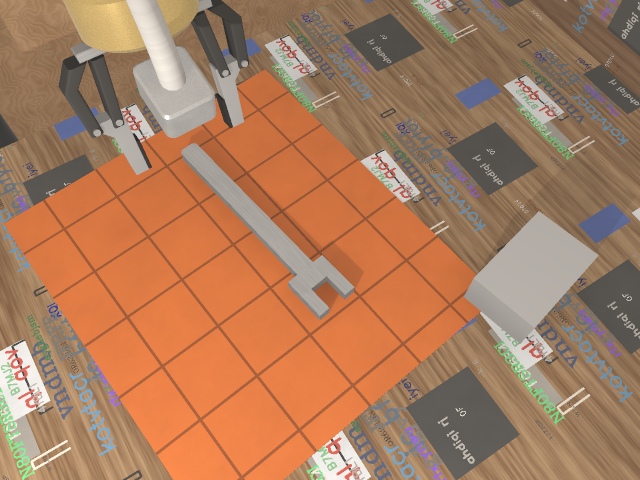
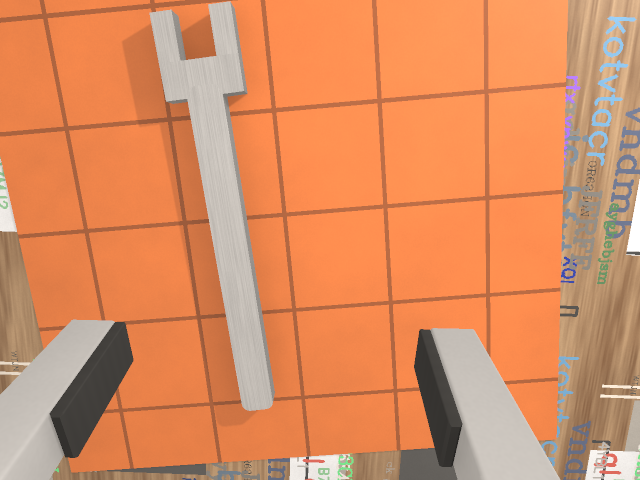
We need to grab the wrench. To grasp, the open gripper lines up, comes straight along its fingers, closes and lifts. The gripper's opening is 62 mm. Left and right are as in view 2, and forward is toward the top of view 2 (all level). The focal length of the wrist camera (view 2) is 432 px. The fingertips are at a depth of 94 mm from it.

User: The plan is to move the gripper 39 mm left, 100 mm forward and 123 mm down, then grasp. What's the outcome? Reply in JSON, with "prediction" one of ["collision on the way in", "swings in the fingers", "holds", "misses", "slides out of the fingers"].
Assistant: {"prediction": "misses"}

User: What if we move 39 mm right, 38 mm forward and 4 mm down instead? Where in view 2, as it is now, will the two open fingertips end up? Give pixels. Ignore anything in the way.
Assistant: (308, 161) and (607, 168)

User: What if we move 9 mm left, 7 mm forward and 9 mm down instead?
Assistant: (104, 295) and (369, 301)

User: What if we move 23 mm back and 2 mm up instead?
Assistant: (134, 440) and (413, 447)

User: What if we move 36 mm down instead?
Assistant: (183, 289) and (390, 294)

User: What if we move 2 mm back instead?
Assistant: (131, 350) and (415, 357)

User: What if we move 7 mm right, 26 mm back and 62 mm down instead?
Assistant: (228, 335) and (395, 339)
